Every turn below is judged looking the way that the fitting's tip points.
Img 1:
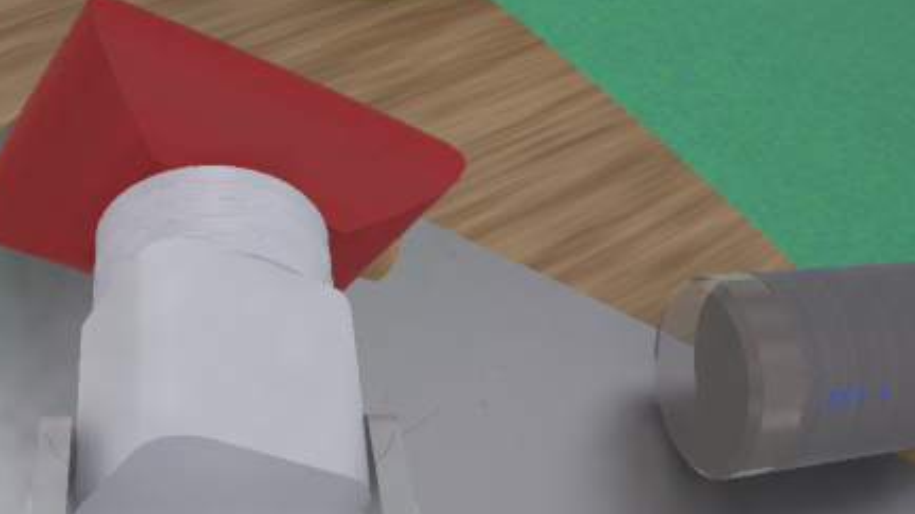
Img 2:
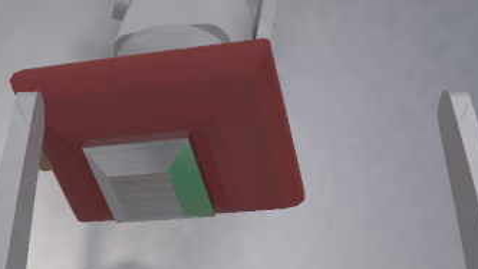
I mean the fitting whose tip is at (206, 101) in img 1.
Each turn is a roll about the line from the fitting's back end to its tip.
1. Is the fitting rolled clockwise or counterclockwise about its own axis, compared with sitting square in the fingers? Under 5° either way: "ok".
Clockwise
